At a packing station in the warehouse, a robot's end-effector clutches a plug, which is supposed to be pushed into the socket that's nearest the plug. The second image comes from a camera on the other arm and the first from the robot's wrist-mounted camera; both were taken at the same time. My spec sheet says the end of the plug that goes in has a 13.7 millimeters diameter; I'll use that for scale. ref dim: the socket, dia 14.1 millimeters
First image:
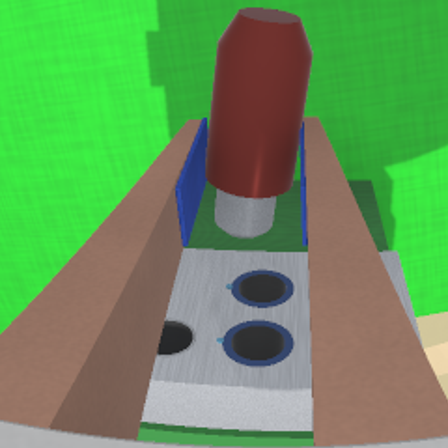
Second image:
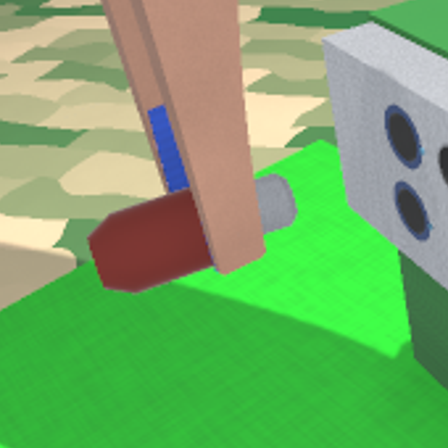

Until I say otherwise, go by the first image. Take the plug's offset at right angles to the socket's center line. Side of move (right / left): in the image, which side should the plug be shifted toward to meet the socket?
Right
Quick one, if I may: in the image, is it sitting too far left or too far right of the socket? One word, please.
left
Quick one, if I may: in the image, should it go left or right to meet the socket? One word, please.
right
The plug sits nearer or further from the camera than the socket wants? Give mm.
Further, 1.9 mm.
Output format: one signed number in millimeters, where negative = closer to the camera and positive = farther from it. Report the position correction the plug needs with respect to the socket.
-1.9
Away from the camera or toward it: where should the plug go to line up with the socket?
Toward it
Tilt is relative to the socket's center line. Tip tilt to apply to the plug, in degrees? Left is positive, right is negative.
-7°
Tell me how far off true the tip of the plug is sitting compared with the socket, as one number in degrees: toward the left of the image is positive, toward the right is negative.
7°
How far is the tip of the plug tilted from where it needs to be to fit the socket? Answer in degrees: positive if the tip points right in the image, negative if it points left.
-7°
